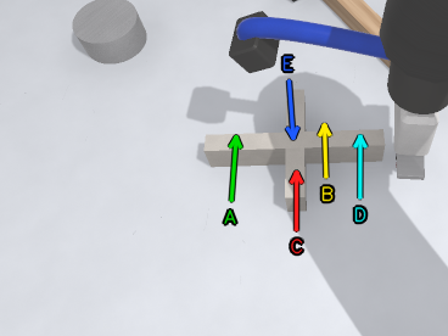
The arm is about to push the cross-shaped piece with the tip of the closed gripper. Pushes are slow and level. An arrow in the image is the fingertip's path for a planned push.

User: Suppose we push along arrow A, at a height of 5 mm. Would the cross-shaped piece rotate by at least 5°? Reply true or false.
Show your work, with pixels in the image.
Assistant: The push goes from [231, 200] to [236, 137].
In the image, it goes mostly up.
The center of mass is at [296, 148]. Projected to the push's height, it's at [296, 153].
The push's line passes left of the center of mass.
Pushing up, left of the center of mass, turns it clockwise.
Answer: true
